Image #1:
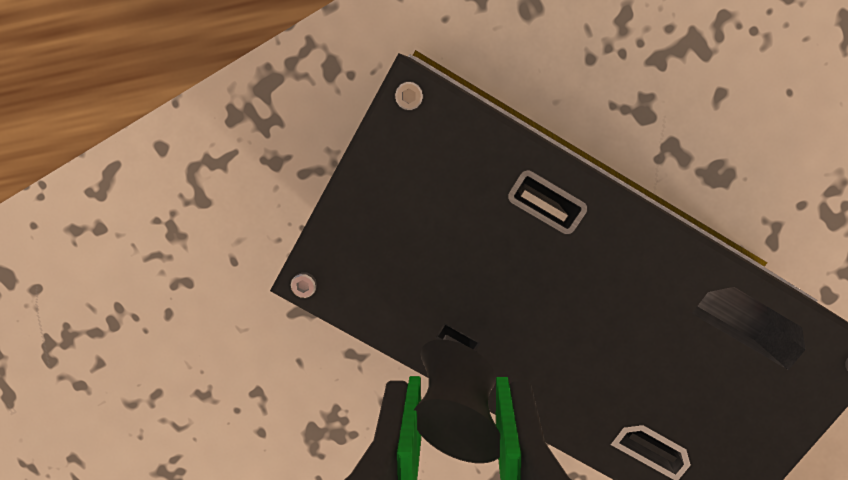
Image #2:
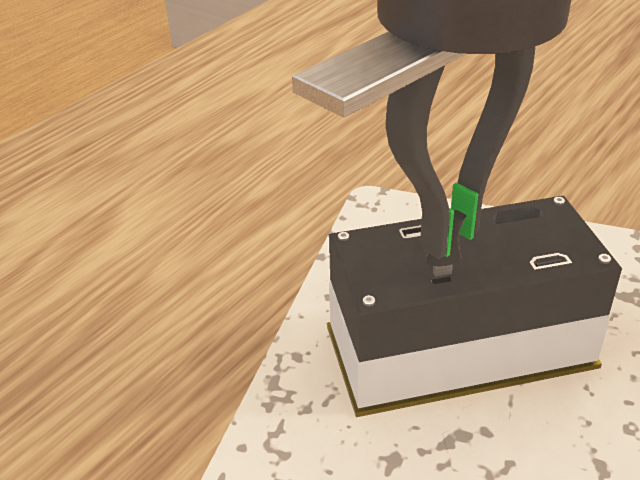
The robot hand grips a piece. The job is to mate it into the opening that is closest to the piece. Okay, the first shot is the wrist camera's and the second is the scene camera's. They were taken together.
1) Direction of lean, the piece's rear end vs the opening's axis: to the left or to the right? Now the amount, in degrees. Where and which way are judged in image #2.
0°
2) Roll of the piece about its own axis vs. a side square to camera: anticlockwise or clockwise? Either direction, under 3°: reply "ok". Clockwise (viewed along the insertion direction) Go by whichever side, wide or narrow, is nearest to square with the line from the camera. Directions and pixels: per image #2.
Anticlockwise
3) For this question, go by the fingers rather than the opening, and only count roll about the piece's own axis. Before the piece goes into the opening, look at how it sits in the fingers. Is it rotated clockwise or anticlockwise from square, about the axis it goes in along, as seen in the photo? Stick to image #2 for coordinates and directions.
It's rotated clockwise from square.
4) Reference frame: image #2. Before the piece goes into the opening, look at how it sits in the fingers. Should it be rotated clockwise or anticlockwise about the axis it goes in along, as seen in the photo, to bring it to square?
It should be rotated anticlockwise.
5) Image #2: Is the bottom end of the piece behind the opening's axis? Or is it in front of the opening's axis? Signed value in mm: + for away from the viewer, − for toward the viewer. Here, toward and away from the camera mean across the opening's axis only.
0.0
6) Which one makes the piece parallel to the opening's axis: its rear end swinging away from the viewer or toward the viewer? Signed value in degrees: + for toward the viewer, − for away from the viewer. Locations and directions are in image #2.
0
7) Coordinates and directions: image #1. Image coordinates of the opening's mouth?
(457, 340)
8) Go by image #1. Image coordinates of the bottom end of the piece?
(458, 348)
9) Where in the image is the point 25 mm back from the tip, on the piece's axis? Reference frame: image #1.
(458, 417)
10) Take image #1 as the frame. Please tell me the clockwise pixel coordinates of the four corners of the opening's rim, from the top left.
(445, 325), (477, 343), (470, 355), (437, 337)
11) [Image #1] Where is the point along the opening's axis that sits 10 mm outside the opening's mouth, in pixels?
(457, 363)
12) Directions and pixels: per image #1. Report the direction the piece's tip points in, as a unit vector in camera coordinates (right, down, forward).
[0.05, -0.26, 0.97]
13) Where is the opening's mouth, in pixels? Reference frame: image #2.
(441, 279)
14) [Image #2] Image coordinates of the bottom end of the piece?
(442, 273)
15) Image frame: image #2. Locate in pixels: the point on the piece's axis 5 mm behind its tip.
(443, 264)
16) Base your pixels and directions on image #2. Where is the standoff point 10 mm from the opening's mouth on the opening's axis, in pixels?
(443, 261)
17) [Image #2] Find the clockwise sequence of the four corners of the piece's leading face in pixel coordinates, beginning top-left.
(432, 272), (449, 269), (451, 273), (434, 276)
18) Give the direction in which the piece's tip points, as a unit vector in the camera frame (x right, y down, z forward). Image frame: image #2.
[0.03, 0.78, 0.63]
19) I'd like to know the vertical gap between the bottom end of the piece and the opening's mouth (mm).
3.5 mm
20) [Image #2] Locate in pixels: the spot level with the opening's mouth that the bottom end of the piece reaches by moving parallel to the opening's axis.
(441, 279)
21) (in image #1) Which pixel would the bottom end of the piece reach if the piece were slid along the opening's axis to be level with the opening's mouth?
(458, 340)
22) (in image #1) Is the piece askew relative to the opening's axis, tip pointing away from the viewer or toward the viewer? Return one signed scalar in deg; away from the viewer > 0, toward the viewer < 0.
0
